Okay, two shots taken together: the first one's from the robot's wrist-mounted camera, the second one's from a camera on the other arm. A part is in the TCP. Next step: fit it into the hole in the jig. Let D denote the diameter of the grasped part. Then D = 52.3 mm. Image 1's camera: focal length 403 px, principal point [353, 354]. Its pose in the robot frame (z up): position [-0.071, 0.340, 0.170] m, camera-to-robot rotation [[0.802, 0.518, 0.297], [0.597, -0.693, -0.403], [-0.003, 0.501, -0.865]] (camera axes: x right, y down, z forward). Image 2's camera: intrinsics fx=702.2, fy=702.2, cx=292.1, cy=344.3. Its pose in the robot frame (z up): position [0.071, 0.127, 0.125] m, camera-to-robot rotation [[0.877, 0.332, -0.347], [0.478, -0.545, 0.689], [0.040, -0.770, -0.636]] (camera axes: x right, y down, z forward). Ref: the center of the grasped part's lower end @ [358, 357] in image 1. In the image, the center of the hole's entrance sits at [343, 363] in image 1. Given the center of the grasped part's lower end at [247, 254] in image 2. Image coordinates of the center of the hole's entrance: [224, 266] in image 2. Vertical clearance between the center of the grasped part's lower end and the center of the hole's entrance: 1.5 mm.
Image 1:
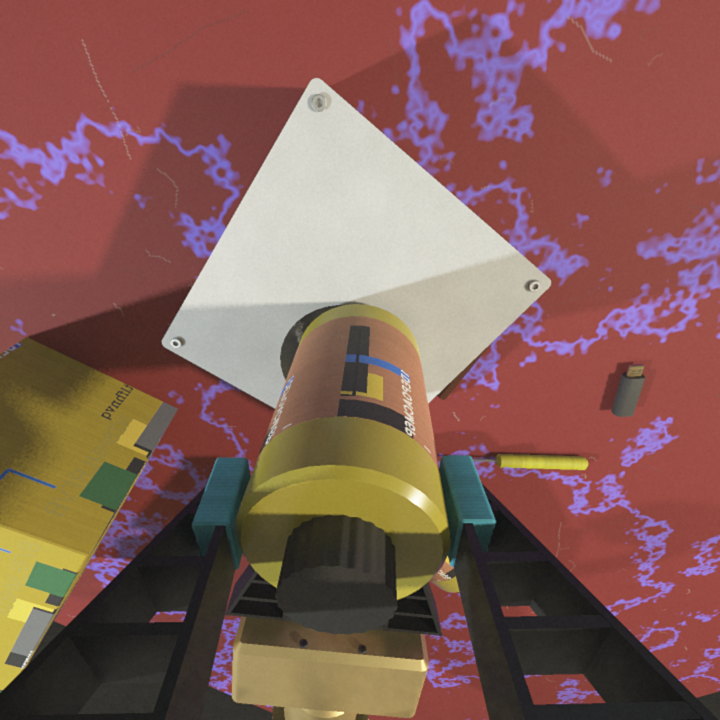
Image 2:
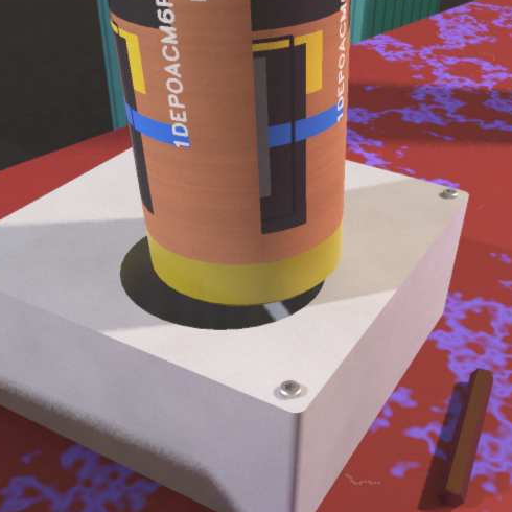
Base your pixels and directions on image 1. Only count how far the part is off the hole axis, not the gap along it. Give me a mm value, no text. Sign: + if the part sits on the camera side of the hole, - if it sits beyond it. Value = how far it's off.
3.7
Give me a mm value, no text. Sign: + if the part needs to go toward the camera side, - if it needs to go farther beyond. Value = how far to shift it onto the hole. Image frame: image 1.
-3.7
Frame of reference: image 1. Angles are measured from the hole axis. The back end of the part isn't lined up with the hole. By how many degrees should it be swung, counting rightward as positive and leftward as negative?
+3°
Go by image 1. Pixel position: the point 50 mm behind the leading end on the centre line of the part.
[351, 435]
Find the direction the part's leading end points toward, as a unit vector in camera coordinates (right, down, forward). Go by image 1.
[0.06, -0.50, 0.87]
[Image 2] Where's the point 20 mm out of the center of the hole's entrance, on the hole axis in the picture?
[222, 201]
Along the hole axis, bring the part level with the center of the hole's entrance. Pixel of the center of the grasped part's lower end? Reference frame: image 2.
[247, 258]
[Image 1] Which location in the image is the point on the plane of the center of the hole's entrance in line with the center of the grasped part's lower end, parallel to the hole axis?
[358, 356]
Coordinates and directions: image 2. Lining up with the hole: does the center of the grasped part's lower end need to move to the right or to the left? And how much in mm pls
left, 6.4 mm
